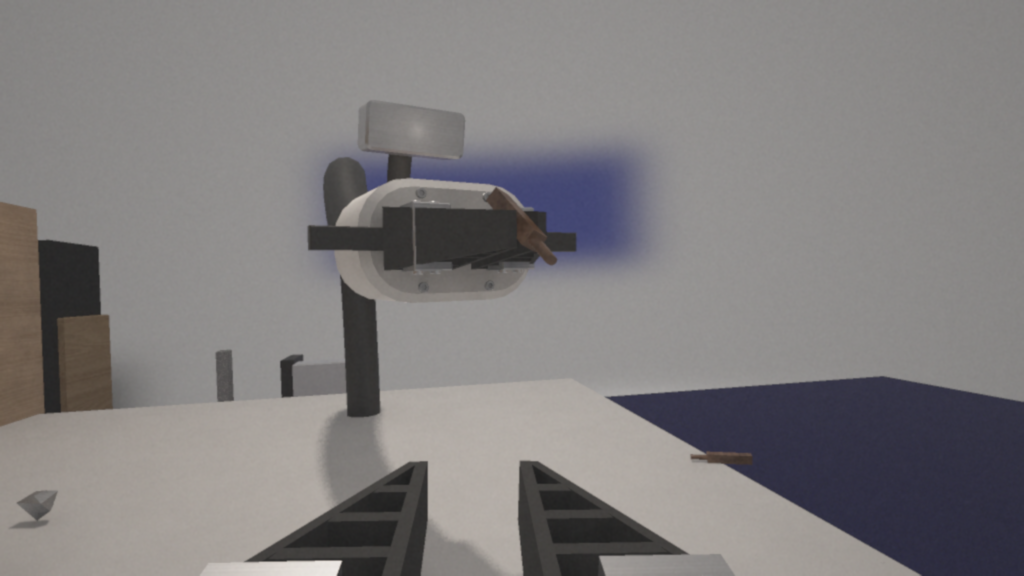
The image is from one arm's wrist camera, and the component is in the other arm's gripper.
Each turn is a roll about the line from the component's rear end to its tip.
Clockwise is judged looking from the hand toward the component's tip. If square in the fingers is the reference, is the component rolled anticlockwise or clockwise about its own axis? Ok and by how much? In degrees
Anticlockwise, 25 degrees
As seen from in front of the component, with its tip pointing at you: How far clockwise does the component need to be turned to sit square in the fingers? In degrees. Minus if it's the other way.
-25
